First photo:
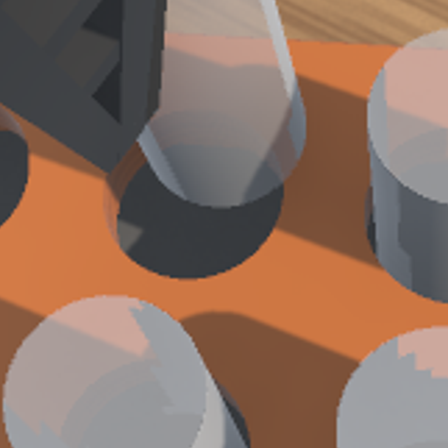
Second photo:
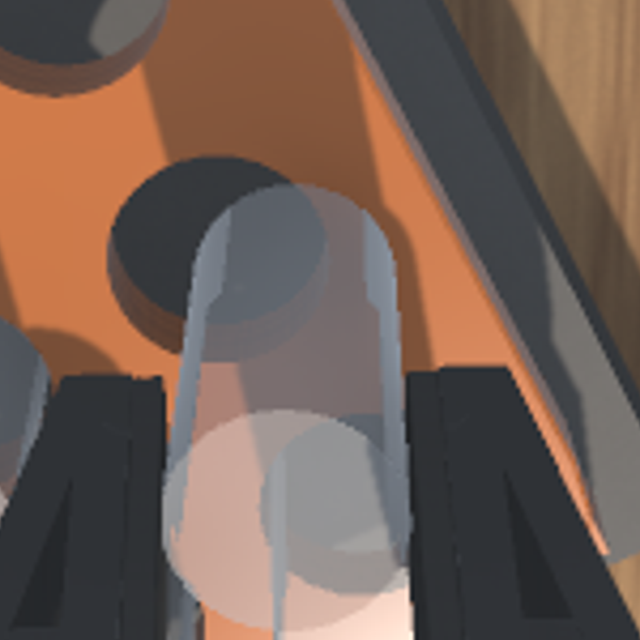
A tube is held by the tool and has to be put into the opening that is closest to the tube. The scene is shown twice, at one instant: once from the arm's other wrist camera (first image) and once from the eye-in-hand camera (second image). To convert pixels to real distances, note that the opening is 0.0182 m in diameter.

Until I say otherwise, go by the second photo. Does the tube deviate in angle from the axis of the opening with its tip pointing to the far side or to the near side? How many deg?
2° to the far side

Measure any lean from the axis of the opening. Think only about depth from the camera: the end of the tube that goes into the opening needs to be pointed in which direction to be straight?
Toward the camera

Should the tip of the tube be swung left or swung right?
It should be swung left.

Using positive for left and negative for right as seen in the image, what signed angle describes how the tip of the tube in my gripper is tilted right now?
-2°

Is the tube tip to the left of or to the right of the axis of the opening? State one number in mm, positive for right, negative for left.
6.2

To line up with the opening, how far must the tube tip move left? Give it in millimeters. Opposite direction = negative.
6.2
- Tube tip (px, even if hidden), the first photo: [226, 134]
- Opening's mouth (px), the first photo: [192, 191]
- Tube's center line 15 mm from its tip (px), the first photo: [199, 68]
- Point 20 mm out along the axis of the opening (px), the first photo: [160, 107]
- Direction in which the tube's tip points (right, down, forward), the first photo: [0.18, 0.42, 0.89]
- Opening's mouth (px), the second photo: [217, 261]
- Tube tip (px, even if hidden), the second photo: [294, 276]
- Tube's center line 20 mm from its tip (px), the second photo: [290, 381]
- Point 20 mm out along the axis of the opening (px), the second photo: [214, 371]
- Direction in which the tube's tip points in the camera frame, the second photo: [0.05, -0.51, 0.86]
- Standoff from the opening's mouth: 2.6 mm
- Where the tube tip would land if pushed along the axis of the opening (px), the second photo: [294, 263]
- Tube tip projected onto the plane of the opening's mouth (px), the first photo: [229, 144]
